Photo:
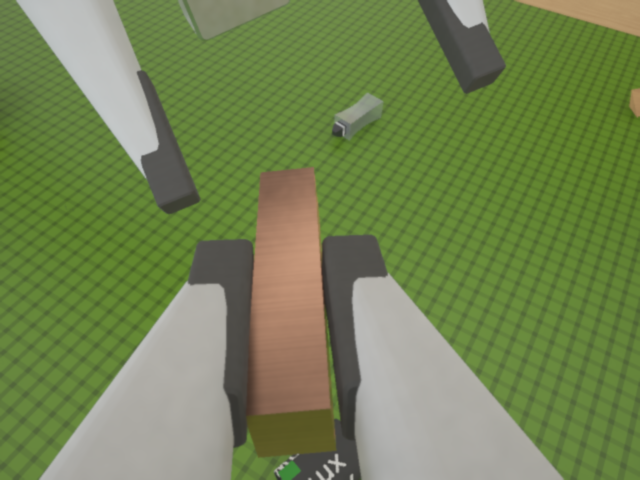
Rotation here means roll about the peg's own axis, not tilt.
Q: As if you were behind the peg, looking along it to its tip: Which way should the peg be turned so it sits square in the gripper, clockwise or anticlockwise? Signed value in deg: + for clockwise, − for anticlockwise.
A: 6
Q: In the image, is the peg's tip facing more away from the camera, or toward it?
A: Away
